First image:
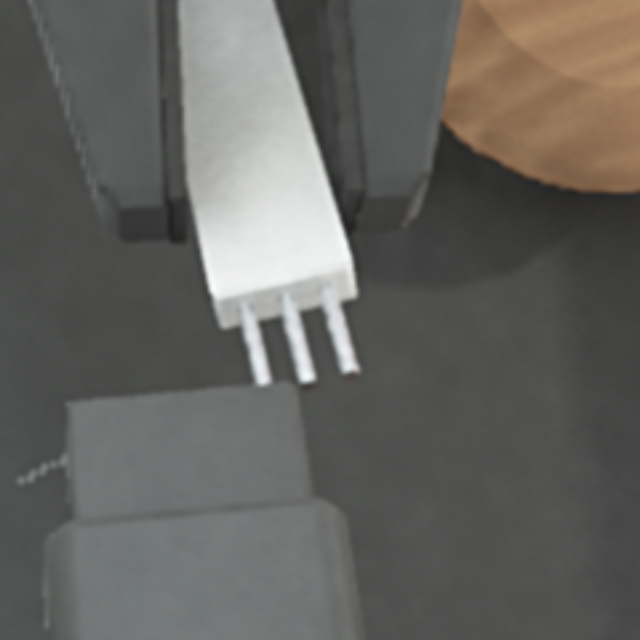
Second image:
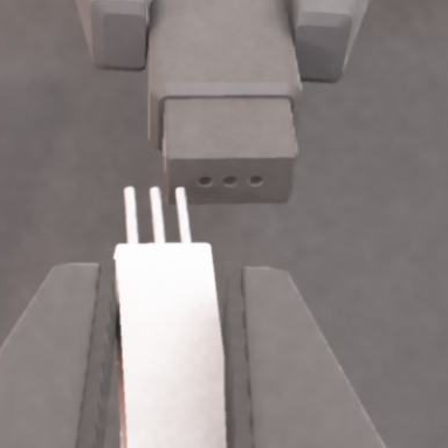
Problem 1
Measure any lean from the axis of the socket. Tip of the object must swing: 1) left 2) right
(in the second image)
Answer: 2
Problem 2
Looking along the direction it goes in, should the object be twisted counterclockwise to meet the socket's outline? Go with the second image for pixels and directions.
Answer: Yes.
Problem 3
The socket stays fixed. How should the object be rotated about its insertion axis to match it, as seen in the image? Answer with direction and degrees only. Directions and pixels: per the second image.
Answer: counterclockwise 8 degrees
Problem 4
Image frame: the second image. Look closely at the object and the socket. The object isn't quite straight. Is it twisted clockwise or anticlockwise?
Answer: clockwise
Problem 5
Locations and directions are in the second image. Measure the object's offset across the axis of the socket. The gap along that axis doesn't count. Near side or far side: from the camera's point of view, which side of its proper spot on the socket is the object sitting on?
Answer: Near side
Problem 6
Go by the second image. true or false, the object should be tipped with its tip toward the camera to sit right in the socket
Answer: false
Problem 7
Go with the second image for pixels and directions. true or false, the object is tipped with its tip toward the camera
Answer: true
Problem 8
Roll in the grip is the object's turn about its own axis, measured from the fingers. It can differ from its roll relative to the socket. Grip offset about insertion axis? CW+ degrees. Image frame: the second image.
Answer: +9°
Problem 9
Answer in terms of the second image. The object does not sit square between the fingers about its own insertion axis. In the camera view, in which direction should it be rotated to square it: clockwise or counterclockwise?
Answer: Counterclockwise
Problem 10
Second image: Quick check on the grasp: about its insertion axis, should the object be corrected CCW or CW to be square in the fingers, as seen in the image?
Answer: CCW
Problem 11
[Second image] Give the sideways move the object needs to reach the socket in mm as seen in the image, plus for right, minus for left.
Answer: +8 mm
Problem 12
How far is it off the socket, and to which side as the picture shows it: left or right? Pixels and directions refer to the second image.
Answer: 8 mm to the left
